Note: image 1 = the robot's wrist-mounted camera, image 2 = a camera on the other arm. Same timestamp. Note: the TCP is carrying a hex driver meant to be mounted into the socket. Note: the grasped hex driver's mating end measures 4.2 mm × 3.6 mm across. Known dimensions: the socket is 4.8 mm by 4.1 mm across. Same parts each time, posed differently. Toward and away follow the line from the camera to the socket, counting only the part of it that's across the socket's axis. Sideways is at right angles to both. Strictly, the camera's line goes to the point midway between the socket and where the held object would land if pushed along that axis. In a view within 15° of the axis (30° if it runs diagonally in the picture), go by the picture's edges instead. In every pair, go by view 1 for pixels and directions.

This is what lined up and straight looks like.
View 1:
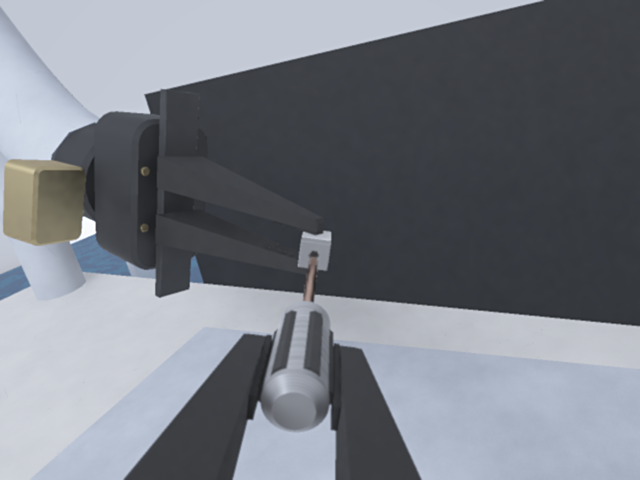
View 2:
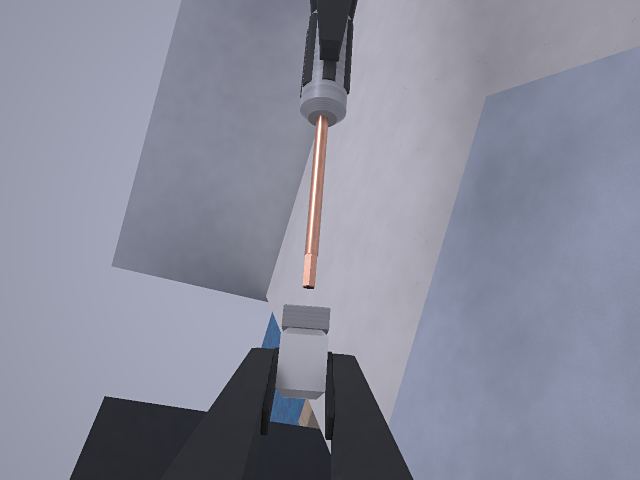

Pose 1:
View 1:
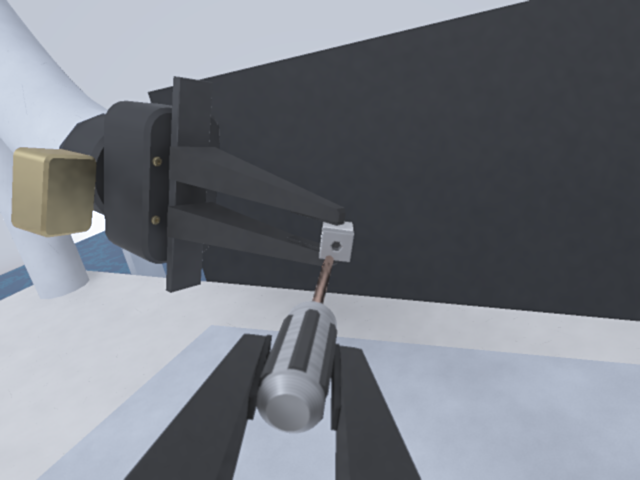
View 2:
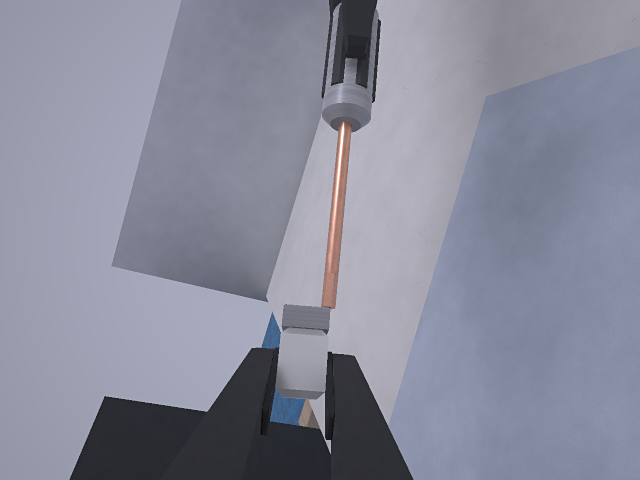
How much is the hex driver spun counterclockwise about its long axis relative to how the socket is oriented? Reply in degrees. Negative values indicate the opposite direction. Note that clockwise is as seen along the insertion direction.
+20

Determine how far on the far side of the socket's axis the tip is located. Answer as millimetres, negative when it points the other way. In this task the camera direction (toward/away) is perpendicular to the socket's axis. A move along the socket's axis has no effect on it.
+6

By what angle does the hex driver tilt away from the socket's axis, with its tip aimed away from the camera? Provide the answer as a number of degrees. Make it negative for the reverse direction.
-1
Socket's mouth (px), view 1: (336, 246)
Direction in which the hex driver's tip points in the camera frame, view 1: [0.11, -0.29, 0.95]

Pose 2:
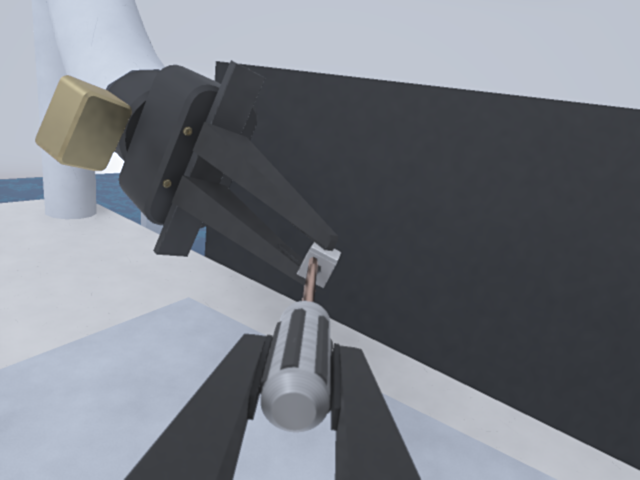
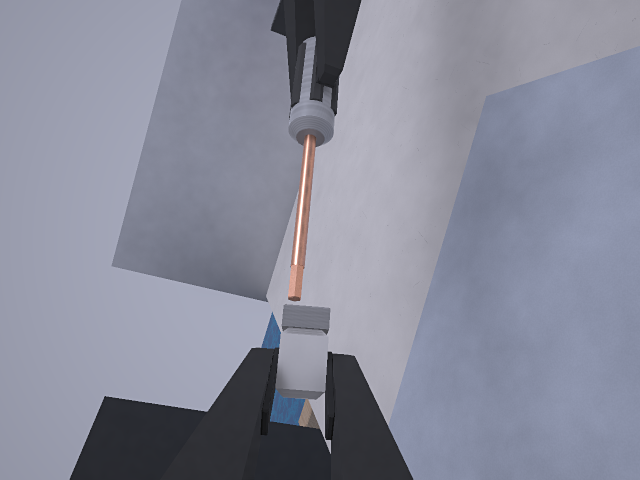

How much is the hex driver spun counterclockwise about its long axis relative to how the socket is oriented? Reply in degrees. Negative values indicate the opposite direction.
-1

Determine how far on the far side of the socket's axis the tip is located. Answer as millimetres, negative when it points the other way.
-4

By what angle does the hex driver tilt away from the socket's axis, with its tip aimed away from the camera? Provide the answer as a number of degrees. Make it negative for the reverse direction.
0
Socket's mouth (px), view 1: (316, 269)
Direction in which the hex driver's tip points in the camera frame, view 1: [0.03, -0.28, 0.96]

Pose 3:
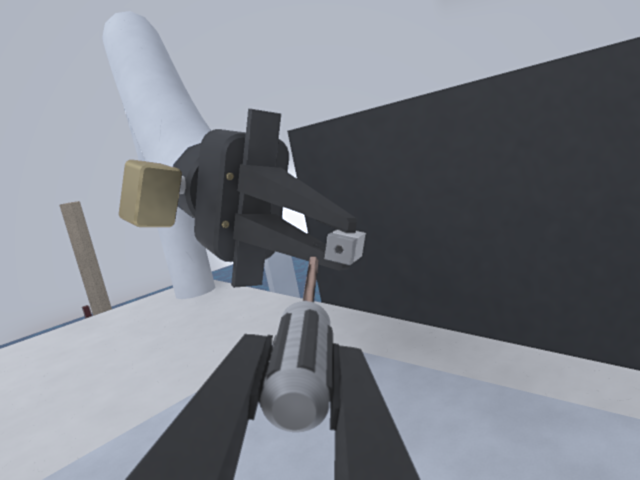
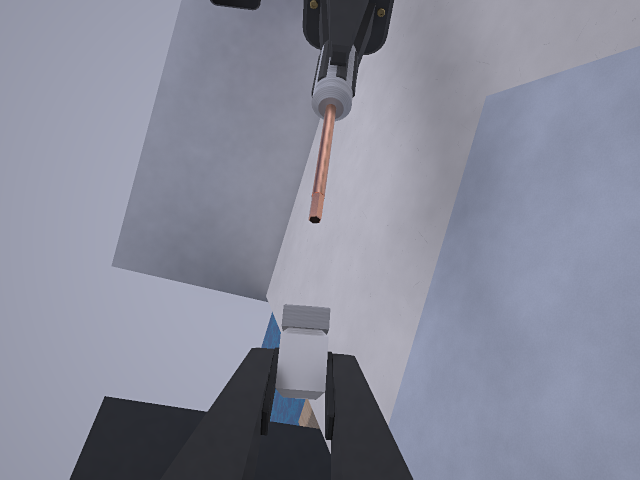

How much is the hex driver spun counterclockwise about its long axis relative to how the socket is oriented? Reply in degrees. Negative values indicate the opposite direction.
+11

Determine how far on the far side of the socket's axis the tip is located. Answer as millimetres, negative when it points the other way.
+2

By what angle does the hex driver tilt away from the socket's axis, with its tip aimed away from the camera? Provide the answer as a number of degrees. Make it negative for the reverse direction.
+13
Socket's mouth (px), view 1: (338, 249)
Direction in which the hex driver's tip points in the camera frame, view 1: [0.03, -0.28, 0.96]
